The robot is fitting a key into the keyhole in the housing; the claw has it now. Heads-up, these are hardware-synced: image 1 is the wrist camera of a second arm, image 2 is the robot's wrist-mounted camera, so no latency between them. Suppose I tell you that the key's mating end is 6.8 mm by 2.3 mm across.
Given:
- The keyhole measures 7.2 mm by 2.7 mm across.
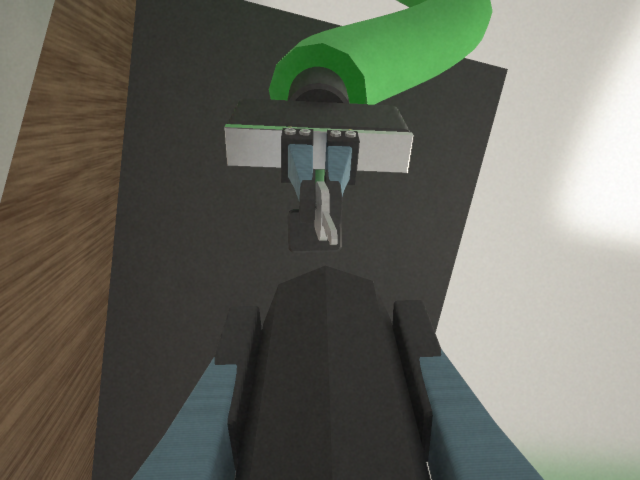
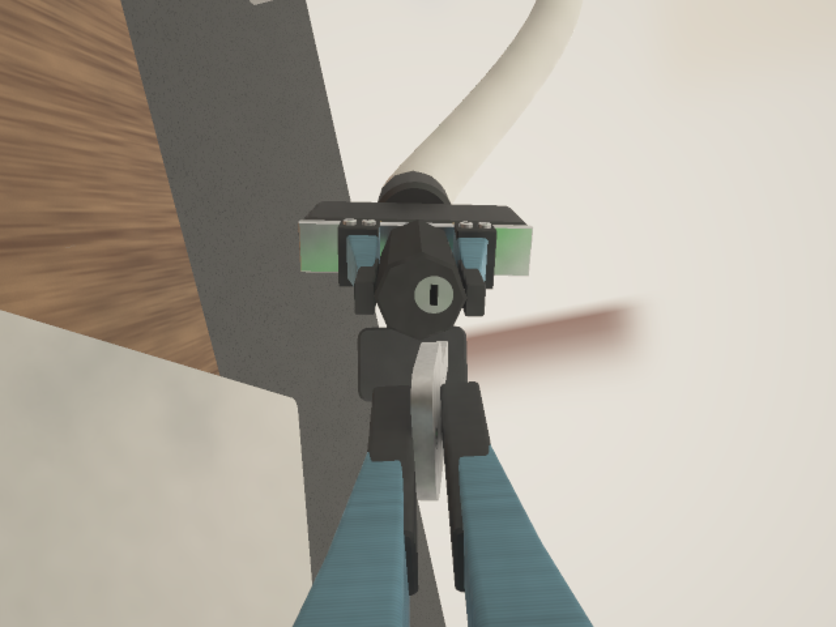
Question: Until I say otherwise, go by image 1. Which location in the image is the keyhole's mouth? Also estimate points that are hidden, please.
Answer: (344, 322)
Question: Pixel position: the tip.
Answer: (334, 241)
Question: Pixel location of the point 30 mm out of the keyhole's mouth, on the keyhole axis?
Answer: (339, 263)
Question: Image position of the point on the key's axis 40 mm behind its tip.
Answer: (320, 207)
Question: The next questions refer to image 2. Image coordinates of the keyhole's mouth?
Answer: (433, 294)
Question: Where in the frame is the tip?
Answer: (443, 347)
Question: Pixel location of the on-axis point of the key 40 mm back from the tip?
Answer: (428, 427)
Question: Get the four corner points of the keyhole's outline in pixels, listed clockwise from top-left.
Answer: (430, 284), (438, 284), (437, 305), (429, 305)
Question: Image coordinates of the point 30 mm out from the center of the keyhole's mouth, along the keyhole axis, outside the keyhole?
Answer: (438, 327)
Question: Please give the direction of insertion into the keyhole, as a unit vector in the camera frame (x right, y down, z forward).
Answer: [-0.05, -0.33, 0.94]
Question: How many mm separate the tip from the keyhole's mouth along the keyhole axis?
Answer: 56.8 mm
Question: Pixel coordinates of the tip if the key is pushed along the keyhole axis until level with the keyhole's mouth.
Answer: (432, 278)
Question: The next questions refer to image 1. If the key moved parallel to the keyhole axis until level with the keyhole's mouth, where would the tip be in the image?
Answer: (342, 339)
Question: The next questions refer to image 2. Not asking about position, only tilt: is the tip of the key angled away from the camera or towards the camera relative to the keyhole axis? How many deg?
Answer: Away, 4°
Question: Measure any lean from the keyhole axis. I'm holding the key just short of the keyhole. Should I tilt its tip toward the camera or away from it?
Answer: Toward the camera.
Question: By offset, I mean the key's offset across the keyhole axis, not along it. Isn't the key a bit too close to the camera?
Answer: Yes
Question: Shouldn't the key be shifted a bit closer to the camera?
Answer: No
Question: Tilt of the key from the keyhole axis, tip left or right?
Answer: Right
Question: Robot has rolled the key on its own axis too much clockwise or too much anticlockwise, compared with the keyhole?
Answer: anticlockwise
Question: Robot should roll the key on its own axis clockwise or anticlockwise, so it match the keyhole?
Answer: clockwise
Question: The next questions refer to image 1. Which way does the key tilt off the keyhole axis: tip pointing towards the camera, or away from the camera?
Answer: Towards
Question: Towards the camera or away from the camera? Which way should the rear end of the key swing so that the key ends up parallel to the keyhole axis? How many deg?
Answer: Towards, 3°
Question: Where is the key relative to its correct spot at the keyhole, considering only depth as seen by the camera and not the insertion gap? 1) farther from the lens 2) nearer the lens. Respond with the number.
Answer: 1
